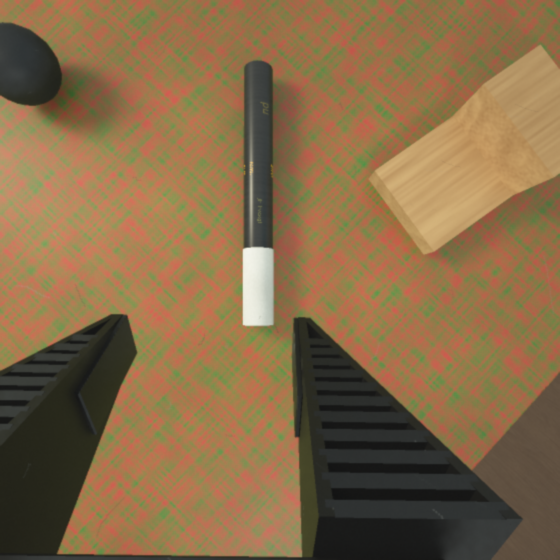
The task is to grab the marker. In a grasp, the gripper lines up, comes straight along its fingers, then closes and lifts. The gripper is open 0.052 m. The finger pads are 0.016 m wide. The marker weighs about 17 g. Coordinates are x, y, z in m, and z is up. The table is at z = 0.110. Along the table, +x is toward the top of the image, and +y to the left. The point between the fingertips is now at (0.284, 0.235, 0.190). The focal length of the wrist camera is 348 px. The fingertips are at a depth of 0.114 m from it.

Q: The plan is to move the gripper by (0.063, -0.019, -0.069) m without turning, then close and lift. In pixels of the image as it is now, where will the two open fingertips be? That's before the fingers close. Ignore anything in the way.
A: (225, 201) and (322, 203)

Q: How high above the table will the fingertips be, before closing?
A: 0.011 m

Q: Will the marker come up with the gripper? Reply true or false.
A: true

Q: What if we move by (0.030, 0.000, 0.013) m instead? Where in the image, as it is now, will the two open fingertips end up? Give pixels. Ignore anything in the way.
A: (117, 236) and (294, 239)

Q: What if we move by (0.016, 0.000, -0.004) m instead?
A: (139, 286) and (291, 289)

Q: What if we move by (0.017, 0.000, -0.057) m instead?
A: (181, 287) and (287, 289)

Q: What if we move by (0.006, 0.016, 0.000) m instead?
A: (83, 314) and (243, 317)
